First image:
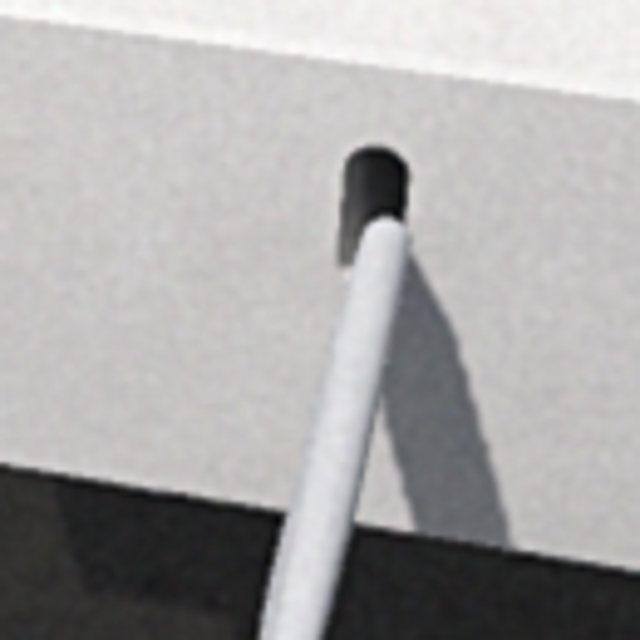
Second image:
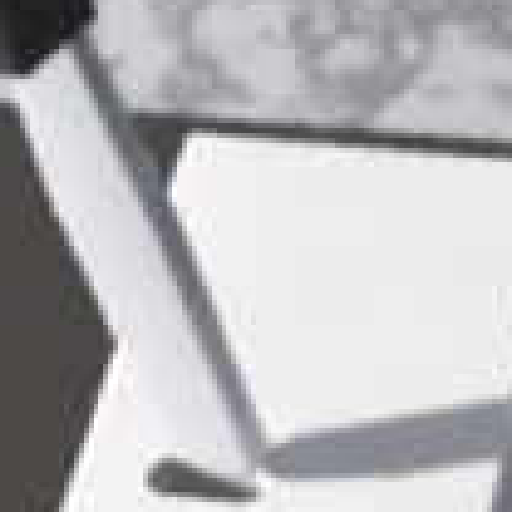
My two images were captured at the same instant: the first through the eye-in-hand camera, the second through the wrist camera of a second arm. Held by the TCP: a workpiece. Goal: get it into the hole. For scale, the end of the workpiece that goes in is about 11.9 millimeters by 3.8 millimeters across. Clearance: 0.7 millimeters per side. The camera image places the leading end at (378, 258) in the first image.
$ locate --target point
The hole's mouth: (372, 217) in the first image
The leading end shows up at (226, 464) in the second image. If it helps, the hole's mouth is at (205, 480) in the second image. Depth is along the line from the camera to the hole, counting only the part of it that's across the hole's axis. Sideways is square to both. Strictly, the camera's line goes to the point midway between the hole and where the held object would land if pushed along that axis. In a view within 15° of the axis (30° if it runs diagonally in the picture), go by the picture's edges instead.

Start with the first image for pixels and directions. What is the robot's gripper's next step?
Tilt the workpiece's back end 4° away from the viewer, pivoting on its leading end. Roll it 11° anticlockwise, as seen from its back end. Shift the workpiece 1.4 mm to the left and 2.3 mm toward the viewer. Then slide it straight in.
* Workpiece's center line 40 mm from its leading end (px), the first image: (309, 560)
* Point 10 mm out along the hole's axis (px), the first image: (351, 288)
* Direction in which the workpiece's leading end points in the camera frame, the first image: [0.21, -0.57, 0.80]
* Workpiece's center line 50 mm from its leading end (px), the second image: (75, 112)
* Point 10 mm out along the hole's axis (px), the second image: (185, 427)
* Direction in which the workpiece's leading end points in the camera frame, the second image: [0.07, 0.56, 0.82]
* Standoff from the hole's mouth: 1.9 mm
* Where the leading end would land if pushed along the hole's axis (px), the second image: (230, 474)
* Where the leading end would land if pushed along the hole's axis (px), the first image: (382, 245)
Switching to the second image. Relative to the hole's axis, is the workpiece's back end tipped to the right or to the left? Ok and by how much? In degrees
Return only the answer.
Left, 2°
